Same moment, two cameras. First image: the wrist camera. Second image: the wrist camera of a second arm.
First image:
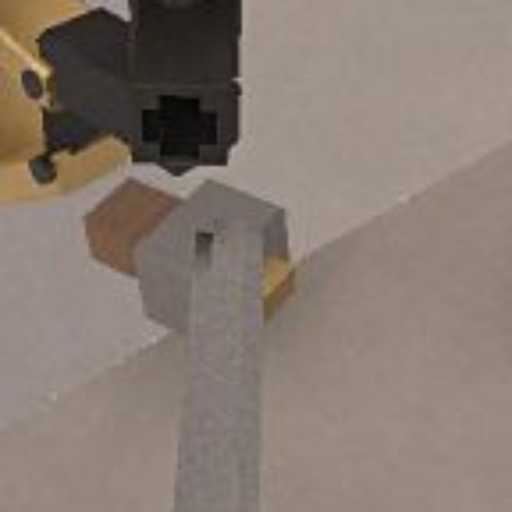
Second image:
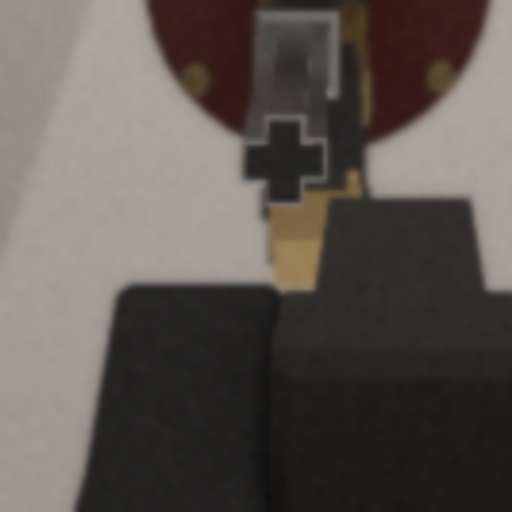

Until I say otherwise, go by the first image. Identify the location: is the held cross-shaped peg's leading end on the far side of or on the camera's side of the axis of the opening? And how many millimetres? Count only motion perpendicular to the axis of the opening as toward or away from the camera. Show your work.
The first image: tip at [229, 242], opening at [179, 127]
The second image: tip at [284, 161], opening at [400, 270]
Let g be the gap along the axis, d the offset away from the first image's camera, and s the offset to the right in the first image
s ≈ 5.7 mm
In the first image it looks 12.0 mm out along the axis: 0.57 g + 0.82 d - 0.03 s = 12.0
In the second image it looks -9.6 mm across the axis (right is positive): -1.0 d - 0.01 s = -9.6
Solving: g = 7.6 mm, d = 9.5 mm
Final answer: 9.5 mm to the far side

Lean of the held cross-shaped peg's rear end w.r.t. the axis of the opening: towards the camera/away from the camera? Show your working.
If it were straight, the held cross-shaped peg would be seen about 40° from end-on
It's seen about 44° from end-on
Its rear end leans 44 - 40 = 4° away from the camera, so its tip points towards the camera
Final answer: Away

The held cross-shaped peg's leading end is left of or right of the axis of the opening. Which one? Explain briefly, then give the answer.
Tip at [229, 242], opening at [179, 127]
Gap along the axis ≈ 7.7 mm
Pushed straight in, it lands at [229, 197]
Its miss has a component of 51.7 px right
Scale that way ≈ 9.05 px/mm
Offset = 51.7 / 9.05 = 5.7 mm
Final answer: Right

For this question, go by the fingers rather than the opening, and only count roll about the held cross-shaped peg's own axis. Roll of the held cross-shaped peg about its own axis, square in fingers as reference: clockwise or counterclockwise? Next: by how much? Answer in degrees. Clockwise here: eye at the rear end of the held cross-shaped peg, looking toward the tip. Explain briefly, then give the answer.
Across its tip, its midline runs from [196, 240] to [262, 243]
Square in the fingers, that would run from [196, 240] to [262, 243]
So it's rolled about 0°
Final answer: 0°

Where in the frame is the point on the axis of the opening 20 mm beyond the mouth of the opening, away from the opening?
[172, 248]

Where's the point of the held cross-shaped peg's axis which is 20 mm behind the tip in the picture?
[222, 390]

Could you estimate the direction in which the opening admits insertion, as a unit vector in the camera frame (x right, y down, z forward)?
[0.00, -0.55, 0.84]

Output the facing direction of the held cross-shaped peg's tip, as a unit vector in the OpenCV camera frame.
[0.03, -0.60, 0.80]

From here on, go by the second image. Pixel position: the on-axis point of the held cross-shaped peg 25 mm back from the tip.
[291, 94]

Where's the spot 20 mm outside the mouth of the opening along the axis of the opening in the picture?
[400, 184]

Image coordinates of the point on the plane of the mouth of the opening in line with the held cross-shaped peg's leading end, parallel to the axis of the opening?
[274, 192]

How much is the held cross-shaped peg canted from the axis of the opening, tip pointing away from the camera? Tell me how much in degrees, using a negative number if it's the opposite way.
-2

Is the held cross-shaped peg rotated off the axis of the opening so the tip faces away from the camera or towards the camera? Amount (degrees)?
2° towards
